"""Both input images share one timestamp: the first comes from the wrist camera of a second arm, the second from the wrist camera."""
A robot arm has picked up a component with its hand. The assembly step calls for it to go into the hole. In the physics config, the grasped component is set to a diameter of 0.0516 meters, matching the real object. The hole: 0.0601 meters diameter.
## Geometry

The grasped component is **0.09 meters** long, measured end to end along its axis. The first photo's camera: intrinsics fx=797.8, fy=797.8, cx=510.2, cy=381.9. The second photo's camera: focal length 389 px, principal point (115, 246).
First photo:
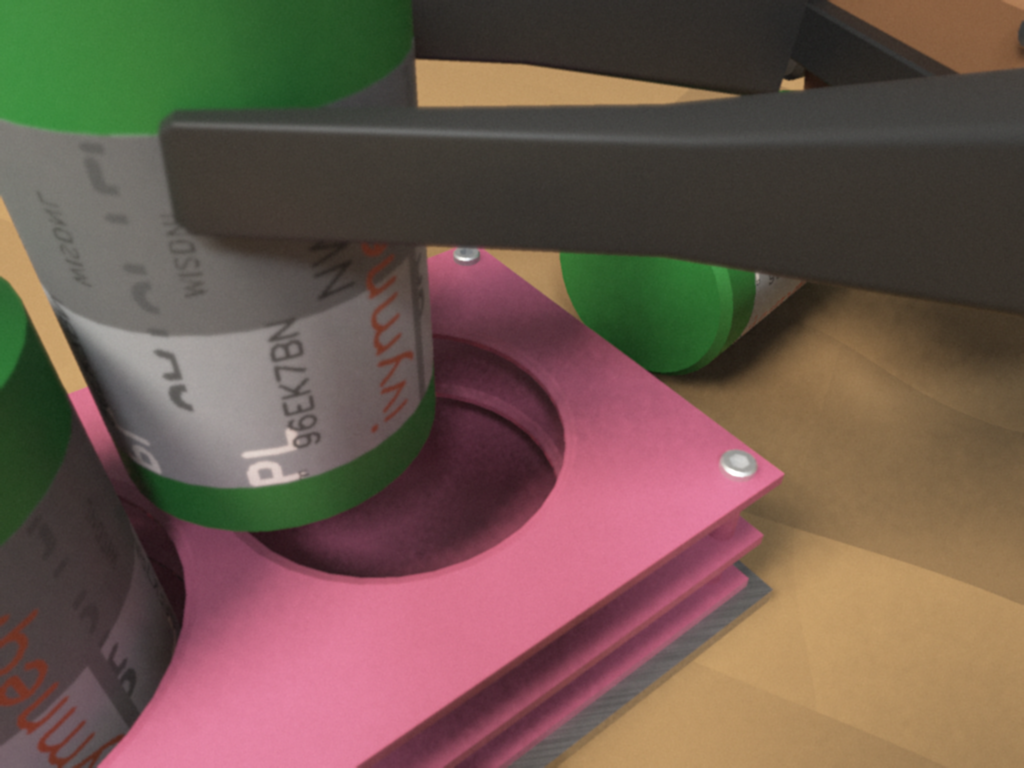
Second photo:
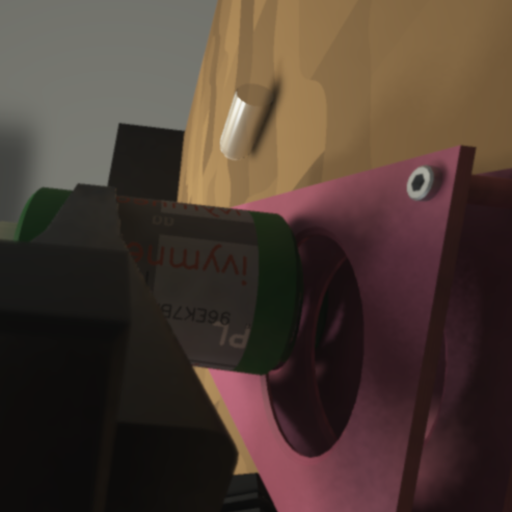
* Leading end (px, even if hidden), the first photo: (285, 417)
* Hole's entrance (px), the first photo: (395, 430)
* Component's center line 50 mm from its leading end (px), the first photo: (219, 142)
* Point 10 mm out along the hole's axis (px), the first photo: (390, 388)
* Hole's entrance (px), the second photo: (297, 338)
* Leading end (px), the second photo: (268, 293)
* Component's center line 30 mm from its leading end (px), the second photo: (176, 281)
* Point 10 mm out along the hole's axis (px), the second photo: (261, 332)
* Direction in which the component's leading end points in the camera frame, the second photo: [0.99, 0.12, -0.06]
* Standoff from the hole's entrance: 4.4 mm
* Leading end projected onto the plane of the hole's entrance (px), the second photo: (282, 295)
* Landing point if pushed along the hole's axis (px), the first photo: (290, 435)

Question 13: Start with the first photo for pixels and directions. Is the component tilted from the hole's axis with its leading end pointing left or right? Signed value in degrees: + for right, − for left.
-1

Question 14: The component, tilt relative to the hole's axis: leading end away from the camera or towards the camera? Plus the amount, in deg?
Away, 1°

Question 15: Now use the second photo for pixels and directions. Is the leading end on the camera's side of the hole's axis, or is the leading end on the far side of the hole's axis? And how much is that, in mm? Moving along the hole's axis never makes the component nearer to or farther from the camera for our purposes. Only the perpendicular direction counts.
Far side, 13.8 mm

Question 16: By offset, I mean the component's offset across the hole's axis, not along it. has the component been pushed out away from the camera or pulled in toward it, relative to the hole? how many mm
pushed out away from the camera, 13.8 mm
